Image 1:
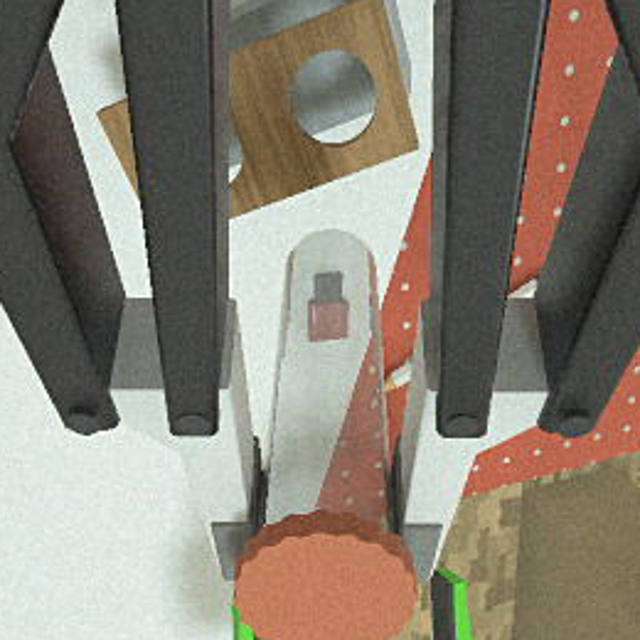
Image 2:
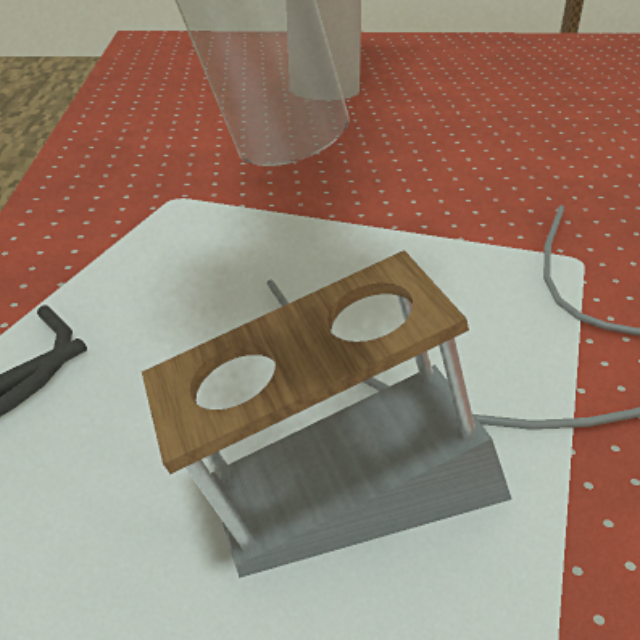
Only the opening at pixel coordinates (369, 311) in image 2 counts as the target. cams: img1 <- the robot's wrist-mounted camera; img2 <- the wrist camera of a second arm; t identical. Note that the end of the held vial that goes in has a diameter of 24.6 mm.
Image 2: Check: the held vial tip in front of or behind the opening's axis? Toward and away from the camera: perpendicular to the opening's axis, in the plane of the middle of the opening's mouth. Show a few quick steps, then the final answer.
Image 2: leading end at (294, 137), opening at (369, 311)
Image 1: leading end at (330, 273), opening at (333, 101)
Let g be the gap along the axis, d the offset away from image 2's camera, and s the offset to the right in image 2
s ≈ -3.8 mm
In image 2 it looks 39.6 mm out along the axis: 0.8 g + 0.6 d + 0.01 s = 39.6
In image 1 it looks 39.6 mm out along the axis: 0.27 g - 0.95 d - 0.16 s = 39.6
Solving: g = 66.2 mm, d = -22.2 mm
Final answer: in front
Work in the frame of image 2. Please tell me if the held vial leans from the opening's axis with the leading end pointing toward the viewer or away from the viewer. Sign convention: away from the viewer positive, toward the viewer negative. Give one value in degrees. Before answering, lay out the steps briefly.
Leading end at (294, 137)
20 mm back along its center line: (261, 41)
If it were straight, that would be at (261, 41)
The difference has a component of 0.0 px toward the viewer
At about 1.59 px/mm, that's 0.0 / 1.59 = 0.0 mm
Its tail end leans asin(0.0 / 20) = 0° that way
Final answer: 0
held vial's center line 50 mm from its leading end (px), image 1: (328, 376)
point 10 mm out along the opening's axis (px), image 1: (333, 111)
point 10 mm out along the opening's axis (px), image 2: (360, 284)
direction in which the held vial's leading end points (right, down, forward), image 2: [0.26, 0.69, 0.68]
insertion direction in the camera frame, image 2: [0.26, 0.69, 0.68]
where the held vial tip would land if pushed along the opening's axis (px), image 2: (372, 361)
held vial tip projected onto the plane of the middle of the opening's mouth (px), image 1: (332, 179)
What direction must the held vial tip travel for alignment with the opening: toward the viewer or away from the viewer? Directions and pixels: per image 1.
toward
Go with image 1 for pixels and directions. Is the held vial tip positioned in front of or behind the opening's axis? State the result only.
behind
